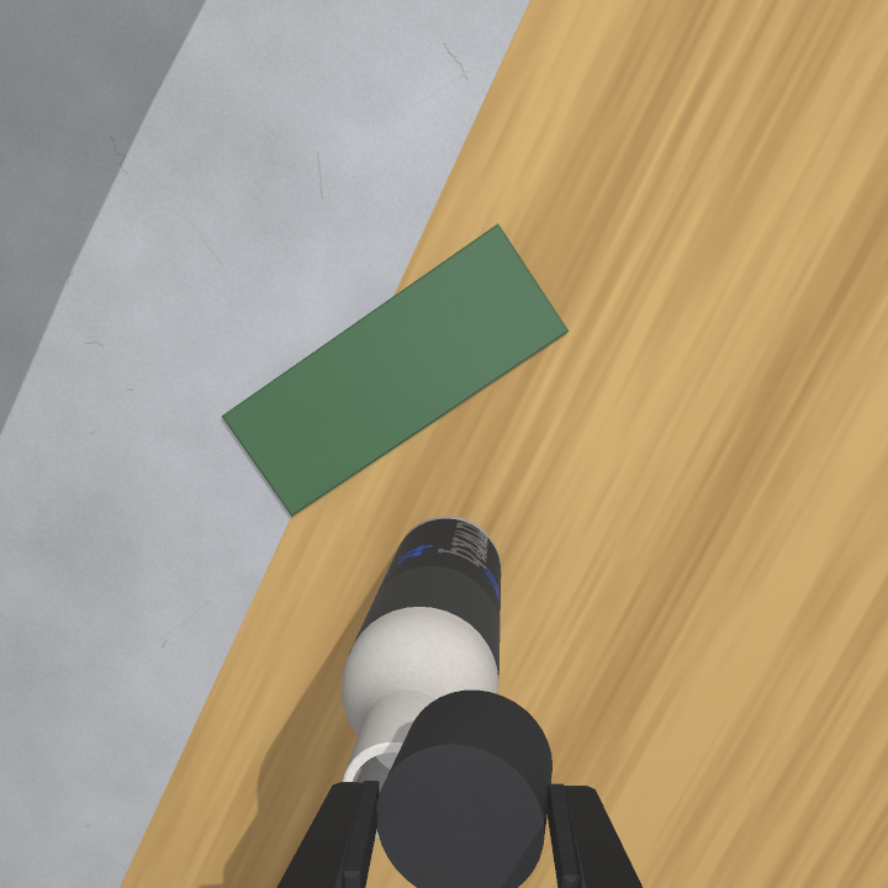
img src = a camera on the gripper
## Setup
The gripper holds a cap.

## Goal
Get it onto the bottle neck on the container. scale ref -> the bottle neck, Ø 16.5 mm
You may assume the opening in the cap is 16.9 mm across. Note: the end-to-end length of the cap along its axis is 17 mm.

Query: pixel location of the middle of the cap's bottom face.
(477, 760)
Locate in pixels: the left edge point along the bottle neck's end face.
(342, 785)
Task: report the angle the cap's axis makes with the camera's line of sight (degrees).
29°
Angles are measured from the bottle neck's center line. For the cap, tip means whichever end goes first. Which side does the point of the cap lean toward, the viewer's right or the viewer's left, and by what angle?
The viewer's right, 6°
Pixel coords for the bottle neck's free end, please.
(394, 794)
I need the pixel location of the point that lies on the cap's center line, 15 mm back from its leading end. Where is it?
(461, 817)
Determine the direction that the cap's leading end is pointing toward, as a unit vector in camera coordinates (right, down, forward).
[0.18, -0.14, 0.97]
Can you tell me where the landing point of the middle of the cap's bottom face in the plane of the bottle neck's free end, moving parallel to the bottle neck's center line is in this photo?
(479, 741)
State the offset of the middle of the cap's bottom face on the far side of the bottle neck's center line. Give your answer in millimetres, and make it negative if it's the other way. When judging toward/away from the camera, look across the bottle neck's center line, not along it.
-10.7
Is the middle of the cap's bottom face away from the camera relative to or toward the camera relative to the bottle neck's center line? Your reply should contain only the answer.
toward
